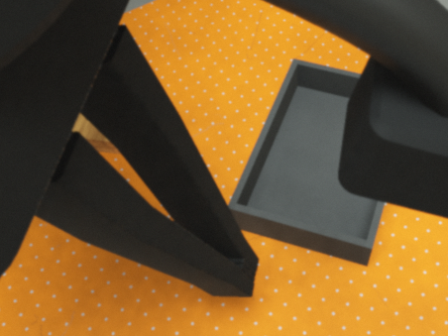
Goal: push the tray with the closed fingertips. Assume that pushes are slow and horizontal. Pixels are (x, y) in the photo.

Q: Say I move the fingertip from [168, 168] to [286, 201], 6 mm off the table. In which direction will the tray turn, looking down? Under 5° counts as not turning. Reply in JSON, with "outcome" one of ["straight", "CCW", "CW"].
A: {"outcome": "CCW"}
